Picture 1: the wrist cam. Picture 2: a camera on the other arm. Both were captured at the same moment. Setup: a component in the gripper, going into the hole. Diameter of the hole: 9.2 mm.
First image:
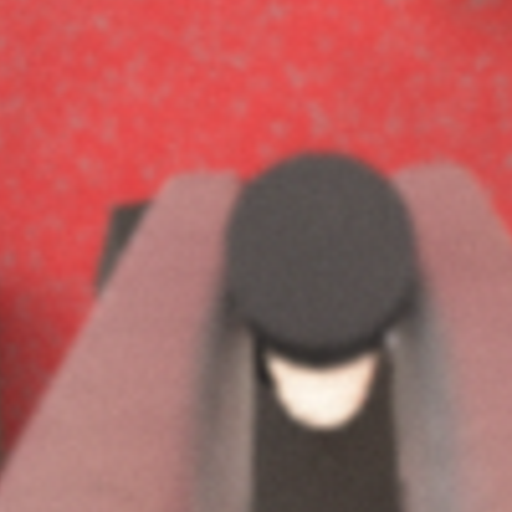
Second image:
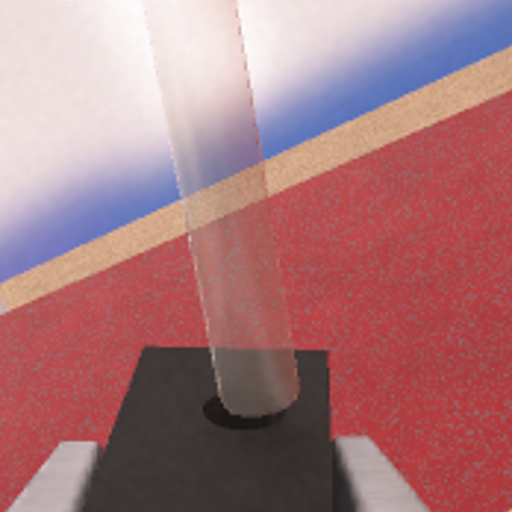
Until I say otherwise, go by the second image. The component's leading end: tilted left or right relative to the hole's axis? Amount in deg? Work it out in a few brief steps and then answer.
Leading end at (261, 399)
30 mm back along its center line: (209, 111)
If it were straight, that would be at (261, 108)
The difference has a component of 52.1 px left
At about 10.86 px/mm, that's 52.1 / 10.86 = 4.8 mm
Its tail end leans asin(4.8 / 30) = 9° that way, so its leading end points right
Final answer: 9° right
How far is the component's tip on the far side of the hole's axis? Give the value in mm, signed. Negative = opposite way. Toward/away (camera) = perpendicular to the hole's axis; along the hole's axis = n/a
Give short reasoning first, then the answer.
Leading end at (261, 399), hole at (244, 409)
Gap along the axis ≈ 3.7 mm
Pushed straight in, it lands at (261, 430)
Its miss has a component of 21.4 px towards the camera
Scale that way ≈ 4.6 px/mm
Offset = 21.4 / 4.6 = 4.7 mm
Final answer: -4.7
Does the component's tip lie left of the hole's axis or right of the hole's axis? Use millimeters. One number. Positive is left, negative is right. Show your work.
Leading end at (261, 399), hole at (244, 409)
Gap along the axis ≈ 3.7 mm
Pushed straight in, it lands at (261, 430)
Its miss has a component of 16.2 px right
Scale that way ≈ 9.32 px/mm
Offset = 16.2 / 9.32 = 1.7 mm
Final answer: -1.7
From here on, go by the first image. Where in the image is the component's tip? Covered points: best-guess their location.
(323, 379)
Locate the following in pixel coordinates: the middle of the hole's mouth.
(286, 339)
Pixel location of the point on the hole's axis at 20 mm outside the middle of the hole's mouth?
(320, 311)
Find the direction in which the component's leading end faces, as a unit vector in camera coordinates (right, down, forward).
[-0.05, 0.33, 0.94]
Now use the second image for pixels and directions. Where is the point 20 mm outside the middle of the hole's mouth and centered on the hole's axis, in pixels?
(243, 235)
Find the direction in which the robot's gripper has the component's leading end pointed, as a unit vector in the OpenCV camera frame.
[0.17, 0.92, 0.34]
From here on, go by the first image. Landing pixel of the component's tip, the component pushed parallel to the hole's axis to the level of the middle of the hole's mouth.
(316, 382)
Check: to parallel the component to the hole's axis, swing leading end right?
no
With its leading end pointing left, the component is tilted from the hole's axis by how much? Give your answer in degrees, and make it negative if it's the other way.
-9
